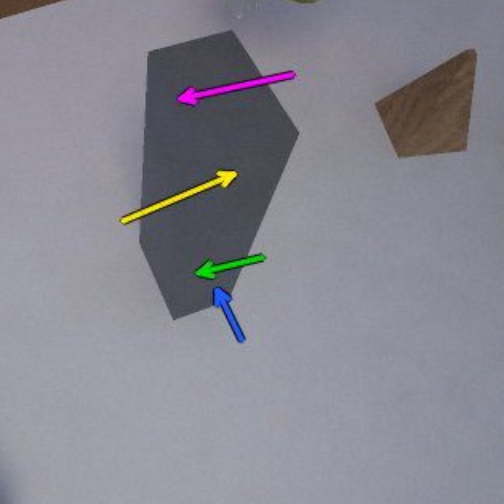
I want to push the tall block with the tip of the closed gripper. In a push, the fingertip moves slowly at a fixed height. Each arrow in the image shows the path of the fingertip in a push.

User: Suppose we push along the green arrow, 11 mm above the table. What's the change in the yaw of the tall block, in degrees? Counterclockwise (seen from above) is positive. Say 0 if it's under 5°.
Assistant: -37
